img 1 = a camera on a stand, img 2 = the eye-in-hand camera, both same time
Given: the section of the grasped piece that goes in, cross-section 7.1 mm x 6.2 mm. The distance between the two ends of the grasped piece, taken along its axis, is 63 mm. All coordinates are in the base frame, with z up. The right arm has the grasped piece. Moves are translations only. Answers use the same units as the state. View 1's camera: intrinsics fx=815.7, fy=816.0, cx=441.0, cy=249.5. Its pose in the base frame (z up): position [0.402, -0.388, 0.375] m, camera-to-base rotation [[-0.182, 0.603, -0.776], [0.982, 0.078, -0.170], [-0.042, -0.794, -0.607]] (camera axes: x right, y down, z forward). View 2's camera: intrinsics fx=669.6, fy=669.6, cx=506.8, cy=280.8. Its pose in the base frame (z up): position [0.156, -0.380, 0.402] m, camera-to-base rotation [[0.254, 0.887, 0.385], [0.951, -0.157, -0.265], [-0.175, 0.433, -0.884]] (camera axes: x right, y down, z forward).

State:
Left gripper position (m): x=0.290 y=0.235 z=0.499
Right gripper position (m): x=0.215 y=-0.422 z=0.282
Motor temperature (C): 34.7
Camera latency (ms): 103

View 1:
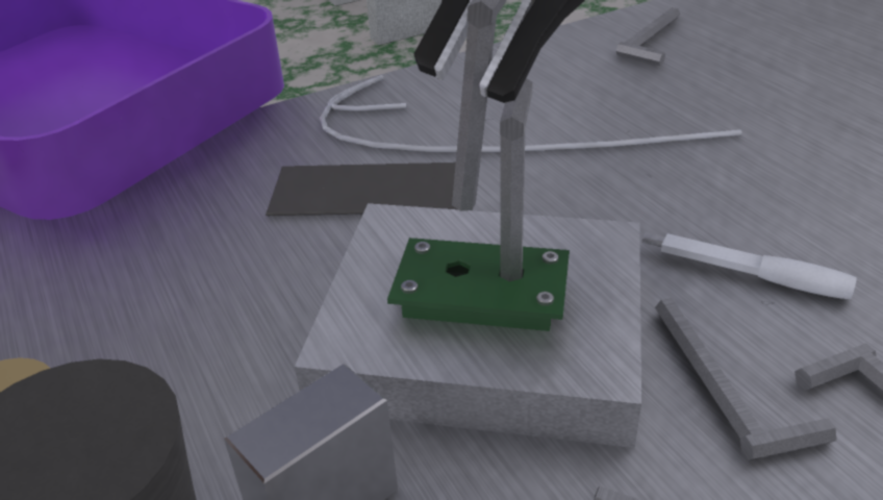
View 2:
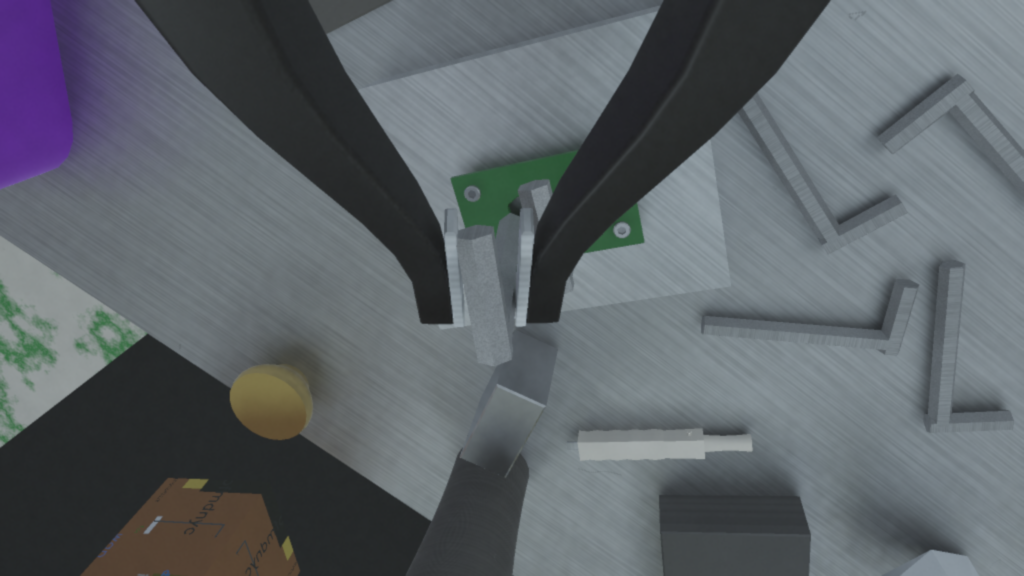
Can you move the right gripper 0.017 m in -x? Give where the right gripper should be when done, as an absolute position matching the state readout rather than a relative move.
x=0.198 y=-0.422 z=0.282
